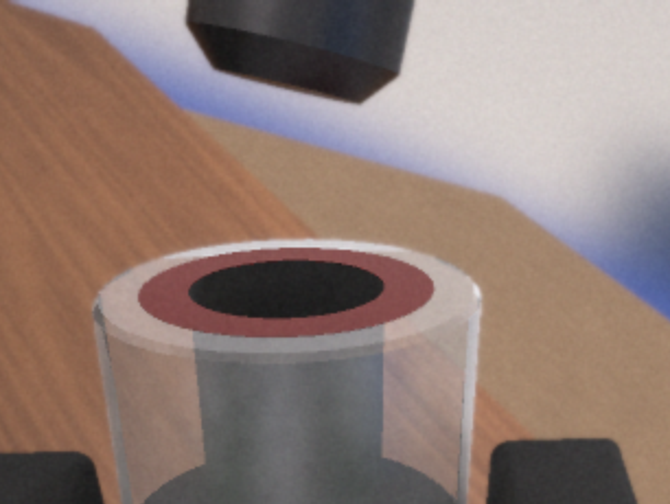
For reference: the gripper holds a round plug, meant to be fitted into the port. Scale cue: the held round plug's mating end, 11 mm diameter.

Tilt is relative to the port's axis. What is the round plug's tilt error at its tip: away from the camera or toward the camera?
The tip is off by 8.8° toward the camera.
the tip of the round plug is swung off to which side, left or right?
left
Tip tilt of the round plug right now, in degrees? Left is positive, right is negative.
+13.2°
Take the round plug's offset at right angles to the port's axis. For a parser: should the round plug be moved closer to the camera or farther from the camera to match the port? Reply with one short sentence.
It should be moved farther from the camera.
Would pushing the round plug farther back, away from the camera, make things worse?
No
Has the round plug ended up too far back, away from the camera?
No
